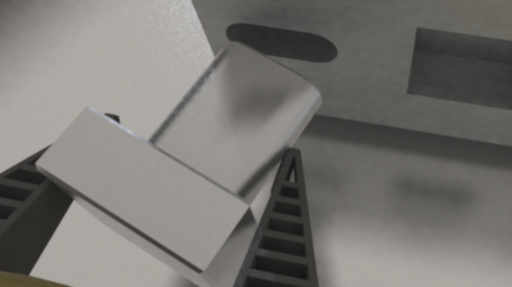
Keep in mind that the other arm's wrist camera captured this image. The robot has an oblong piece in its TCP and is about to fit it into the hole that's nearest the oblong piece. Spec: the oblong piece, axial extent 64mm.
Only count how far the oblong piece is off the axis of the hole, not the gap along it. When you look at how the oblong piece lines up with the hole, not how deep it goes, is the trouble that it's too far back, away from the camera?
No
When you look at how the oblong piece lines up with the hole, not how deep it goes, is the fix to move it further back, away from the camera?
Yes
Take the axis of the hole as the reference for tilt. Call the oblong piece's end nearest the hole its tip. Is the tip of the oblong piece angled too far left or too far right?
Too far right
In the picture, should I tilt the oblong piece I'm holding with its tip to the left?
Yes
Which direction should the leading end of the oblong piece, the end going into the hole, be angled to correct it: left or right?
left
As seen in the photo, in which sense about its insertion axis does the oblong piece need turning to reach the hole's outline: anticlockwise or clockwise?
anticlockwise
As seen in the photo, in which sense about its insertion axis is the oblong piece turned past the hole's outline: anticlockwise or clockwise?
clockwise
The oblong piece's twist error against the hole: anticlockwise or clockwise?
The twist error is clockwise.
